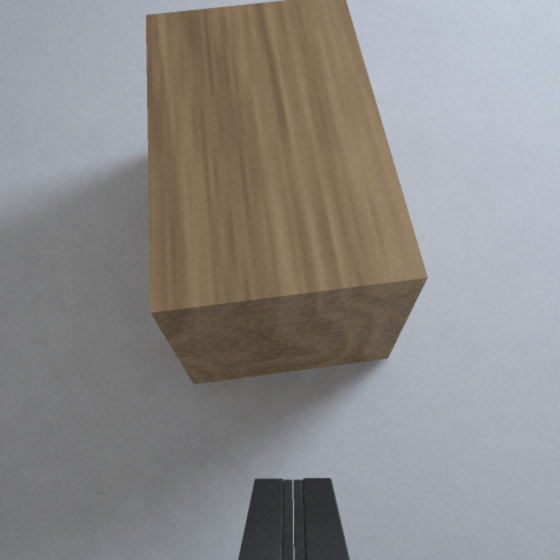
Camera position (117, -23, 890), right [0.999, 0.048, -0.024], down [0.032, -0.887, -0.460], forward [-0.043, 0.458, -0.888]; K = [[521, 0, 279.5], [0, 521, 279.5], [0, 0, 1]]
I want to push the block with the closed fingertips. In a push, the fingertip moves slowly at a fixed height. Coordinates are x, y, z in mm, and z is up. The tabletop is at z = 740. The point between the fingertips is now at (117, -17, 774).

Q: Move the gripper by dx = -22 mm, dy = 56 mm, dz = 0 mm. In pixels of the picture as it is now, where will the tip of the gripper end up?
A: (214, 270)

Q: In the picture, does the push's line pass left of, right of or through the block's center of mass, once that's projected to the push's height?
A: Left of it

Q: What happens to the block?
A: It slides, and turns clockwise by about 10° (seen from above).

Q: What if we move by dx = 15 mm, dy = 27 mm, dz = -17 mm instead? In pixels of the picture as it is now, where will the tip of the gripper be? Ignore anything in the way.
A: (356, 406)
